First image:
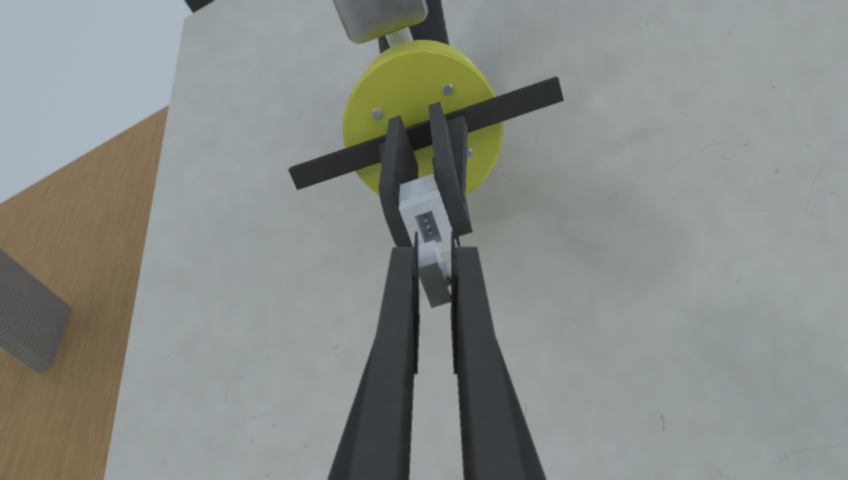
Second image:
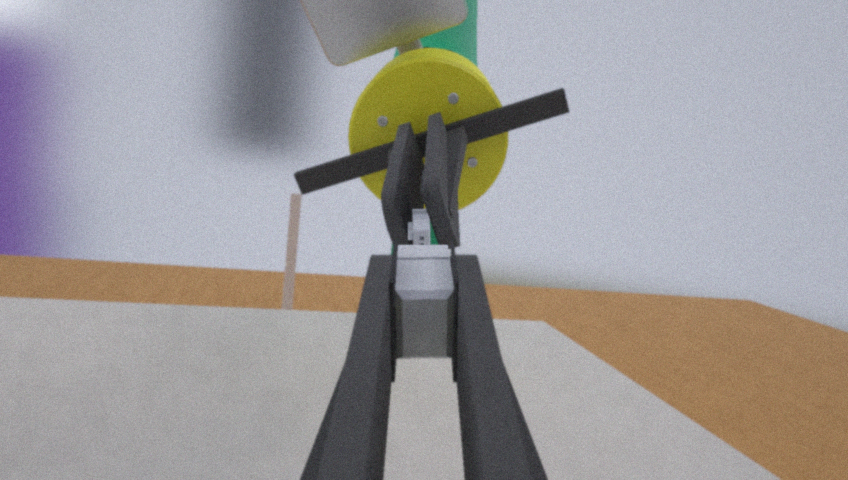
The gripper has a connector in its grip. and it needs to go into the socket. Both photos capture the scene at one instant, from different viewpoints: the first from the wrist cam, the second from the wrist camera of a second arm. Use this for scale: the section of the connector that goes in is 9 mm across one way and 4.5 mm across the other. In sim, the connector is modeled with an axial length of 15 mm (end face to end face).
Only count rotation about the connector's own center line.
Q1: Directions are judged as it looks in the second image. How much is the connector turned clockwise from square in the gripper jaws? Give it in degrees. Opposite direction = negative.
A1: +18
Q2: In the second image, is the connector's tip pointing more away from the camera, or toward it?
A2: Toward
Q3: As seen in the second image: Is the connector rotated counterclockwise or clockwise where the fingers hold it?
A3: Clockwise
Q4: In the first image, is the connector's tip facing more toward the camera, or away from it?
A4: Away
